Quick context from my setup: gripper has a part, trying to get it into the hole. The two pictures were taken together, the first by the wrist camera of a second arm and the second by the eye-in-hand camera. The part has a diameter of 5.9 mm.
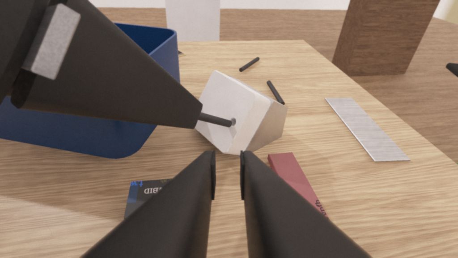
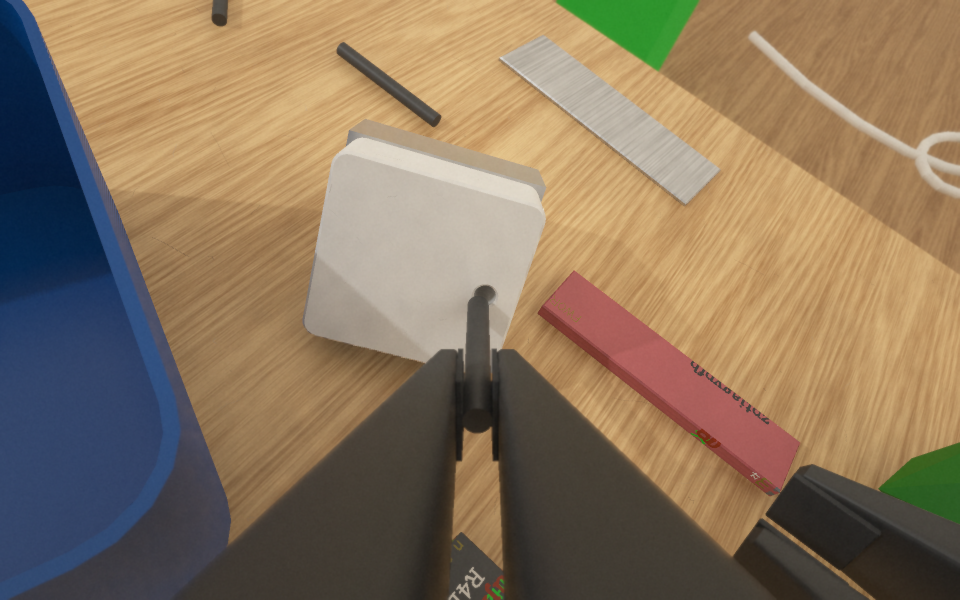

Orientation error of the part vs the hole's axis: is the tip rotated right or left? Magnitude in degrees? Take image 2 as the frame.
0°

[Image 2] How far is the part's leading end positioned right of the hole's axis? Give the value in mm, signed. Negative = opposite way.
-2

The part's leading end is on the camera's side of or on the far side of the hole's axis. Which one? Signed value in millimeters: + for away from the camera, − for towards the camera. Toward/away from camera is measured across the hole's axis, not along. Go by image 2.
2

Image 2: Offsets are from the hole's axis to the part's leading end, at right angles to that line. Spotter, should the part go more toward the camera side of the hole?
Yes
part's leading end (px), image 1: (229, 123)
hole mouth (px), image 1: (232, 122)
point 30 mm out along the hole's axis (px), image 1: (206, 115)
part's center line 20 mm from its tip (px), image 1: (212, 119)
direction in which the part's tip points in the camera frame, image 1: [0.63, 0.15, 0.77]
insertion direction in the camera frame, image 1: [0.63, 0.15, 0.77]
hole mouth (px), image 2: (484, 296)
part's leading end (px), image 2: (478, 305)
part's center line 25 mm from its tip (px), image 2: (477, 348)
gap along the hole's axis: 1 mm
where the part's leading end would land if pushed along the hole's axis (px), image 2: (478, 303)
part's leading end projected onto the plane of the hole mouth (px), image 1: (230, 124)

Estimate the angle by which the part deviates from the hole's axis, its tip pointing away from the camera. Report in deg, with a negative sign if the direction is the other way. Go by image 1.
0

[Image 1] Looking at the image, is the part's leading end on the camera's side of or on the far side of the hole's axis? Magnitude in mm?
2 mm to the far side
